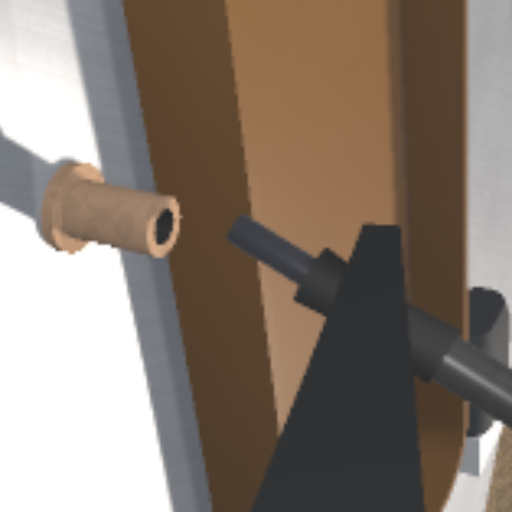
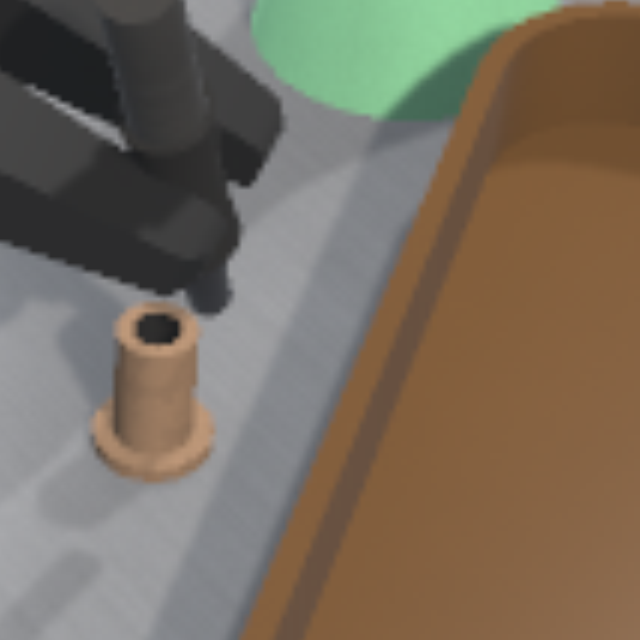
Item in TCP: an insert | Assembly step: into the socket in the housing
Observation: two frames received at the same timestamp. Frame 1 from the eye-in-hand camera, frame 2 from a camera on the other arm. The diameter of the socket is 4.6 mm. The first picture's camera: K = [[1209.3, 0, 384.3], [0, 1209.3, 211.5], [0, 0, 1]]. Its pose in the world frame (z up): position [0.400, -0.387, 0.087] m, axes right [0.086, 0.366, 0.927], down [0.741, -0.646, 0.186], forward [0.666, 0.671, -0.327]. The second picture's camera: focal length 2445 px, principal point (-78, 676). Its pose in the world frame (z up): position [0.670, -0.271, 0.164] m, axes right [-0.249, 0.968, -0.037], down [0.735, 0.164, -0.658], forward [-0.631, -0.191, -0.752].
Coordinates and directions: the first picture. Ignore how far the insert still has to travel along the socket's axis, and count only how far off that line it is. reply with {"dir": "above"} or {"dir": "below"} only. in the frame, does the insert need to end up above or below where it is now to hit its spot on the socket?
{"dir": "below"}

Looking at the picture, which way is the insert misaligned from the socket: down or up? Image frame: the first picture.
Up

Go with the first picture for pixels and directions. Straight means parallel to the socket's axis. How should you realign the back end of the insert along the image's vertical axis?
Tilt it up

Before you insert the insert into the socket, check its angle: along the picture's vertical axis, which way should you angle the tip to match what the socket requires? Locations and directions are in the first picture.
Down

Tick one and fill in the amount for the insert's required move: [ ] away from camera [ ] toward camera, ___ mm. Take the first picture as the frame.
Toward camera, 5 mm

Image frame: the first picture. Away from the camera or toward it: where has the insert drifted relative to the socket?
Away from it

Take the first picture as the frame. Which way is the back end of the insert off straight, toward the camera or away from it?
Away from the camera, by 14°.

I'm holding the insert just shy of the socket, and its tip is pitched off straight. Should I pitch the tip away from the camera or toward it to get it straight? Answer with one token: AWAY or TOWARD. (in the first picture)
AWAY
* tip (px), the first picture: (235, 226)
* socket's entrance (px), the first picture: (164, 227)
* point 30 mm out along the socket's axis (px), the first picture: (390, 276)
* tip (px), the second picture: (210, 297)
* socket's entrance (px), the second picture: (157, 329)
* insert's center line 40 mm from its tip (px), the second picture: (149, 42)
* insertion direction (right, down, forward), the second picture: [0.04, 0.66, 0.75]
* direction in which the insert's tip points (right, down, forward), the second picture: [0.22, 0.33, 0.92]
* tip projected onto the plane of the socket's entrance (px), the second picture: (206, 355)
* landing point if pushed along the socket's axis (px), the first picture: (187, 216)

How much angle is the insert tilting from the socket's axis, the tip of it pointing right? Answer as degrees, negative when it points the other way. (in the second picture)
8
